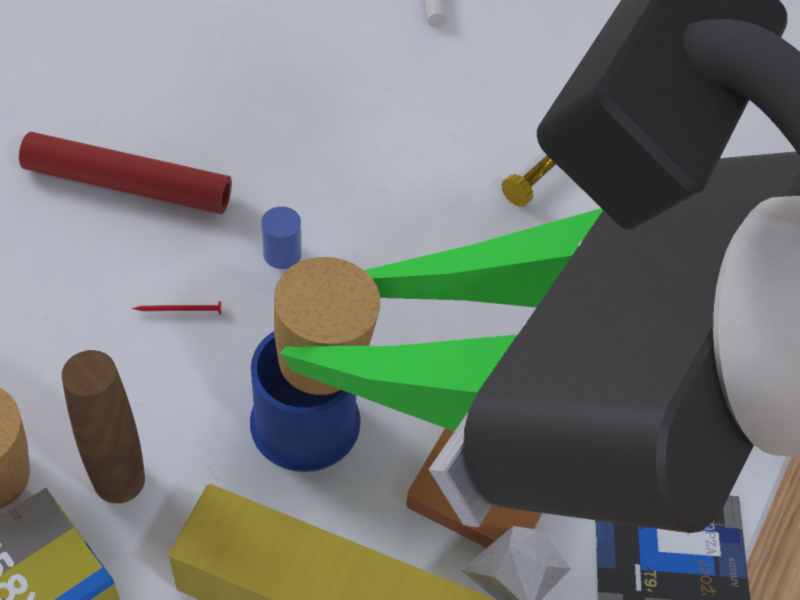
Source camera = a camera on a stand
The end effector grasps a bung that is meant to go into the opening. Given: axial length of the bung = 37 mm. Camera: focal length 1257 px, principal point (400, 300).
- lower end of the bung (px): (318, 360)
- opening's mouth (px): (304, 366)
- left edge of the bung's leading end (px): (279, 359)
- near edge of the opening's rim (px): (304, 407)
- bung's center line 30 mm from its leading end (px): (325, 311)
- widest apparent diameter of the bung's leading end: 79 px
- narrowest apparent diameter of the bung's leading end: 66 px
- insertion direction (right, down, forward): [-0.05, 0.58, 0.82]
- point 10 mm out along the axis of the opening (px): (304, 351)
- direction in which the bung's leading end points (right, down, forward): [-0.13, 0.58, 0.80]
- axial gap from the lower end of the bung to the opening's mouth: 3.8 mm
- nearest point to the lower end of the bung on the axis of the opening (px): (304, 361)
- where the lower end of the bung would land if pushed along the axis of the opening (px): (318, 366)
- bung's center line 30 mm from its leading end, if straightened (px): (318, 312)
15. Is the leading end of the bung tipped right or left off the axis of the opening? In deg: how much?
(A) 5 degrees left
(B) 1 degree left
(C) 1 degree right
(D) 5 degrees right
A
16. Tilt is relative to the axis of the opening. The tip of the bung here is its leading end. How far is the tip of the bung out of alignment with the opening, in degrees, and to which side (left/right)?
5 degrees, left
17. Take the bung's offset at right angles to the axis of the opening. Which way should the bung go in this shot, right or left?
It should go left.
